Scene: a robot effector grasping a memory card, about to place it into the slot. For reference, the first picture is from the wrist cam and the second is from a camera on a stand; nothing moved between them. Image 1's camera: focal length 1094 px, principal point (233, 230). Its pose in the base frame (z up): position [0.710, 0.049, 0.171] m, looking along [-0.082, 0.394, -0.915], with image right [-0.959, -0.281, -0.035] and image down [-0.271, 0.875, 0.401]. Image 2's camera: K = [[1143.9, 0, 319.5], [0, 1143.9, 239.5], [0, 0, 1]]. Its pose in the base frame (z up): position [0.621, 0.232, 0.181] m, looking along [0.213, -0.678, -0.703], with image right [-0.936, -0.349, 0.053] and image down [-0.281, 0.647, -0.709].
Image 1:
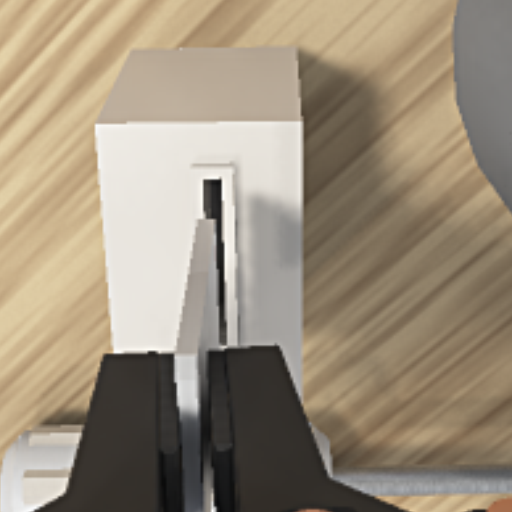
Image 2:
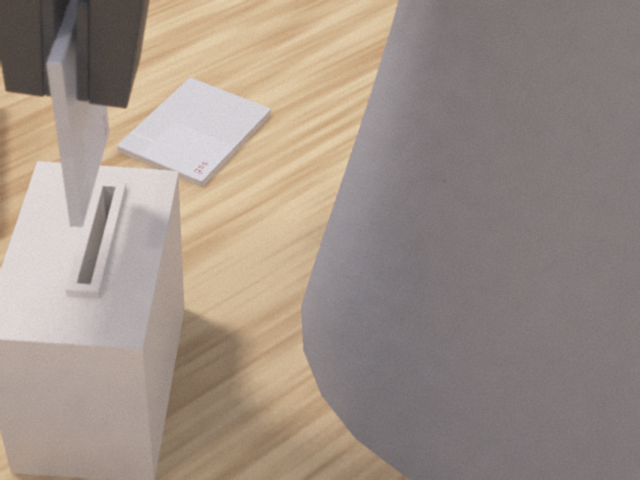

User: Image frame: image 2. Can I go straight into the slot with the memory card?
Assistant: Yes. It's lined up and straight, so push it straight in.
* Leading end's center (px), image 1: (209, 308)
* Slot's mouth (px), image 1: (215, 264)
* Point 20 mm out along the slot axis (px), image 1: (206, 339)
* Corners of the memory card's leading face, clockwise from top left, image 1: (197, 217), (215, 217), (221, 392), (204, 392)
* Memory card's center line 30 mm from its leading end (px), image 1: (192, 453)
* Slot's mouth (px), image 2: (96, 232)
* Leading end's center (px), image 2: (90, 177)
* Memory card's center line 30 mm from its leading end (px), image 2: (72, 25)
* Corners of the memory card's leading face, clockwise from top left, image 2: (97, 131), (109, 132), (83, 228), (69, 227)
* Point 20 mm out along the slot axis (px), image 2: (86, 144)
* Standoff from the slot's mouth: 12.7 mm
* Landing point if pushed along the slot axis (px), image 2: (97, 232)
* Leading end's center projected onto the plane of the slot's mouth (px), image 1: (215, 263)
